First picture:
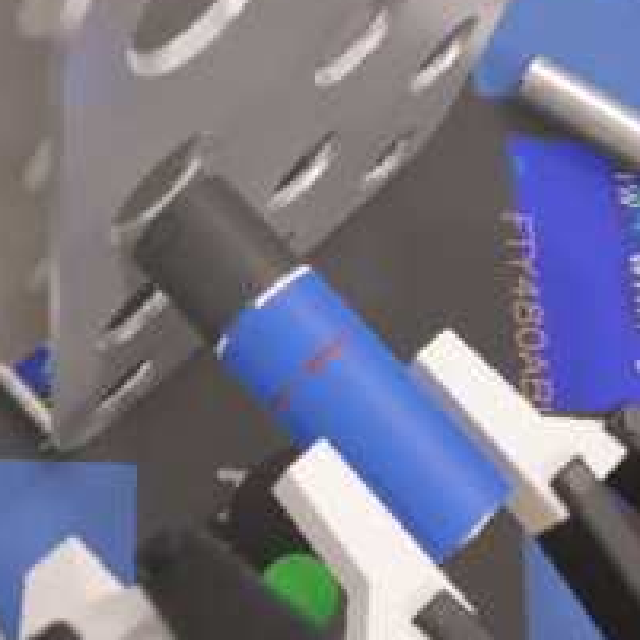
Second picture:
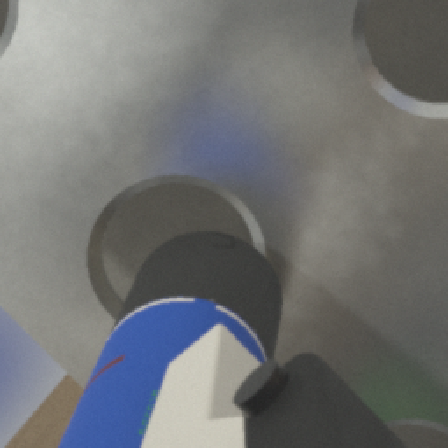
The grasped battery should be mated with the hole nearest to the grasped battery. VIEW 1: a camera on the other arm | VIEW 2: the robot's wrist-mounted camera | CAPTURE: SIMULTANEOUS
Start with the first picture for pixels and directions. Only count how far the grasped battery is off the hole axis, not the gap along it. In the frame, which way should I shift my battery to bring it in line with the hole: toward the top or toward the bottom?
top
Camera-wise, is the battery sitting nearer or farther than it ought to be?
farther
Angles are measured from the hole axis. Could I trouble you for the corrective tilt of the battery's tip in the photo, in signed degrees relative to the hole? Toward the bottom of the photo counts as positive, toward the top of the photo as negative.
+2°
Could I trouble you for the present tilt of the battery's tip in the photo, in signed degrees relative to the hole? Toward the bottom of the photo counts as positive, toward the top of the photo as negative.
-2°
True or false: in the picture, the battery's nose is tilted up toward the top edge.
True
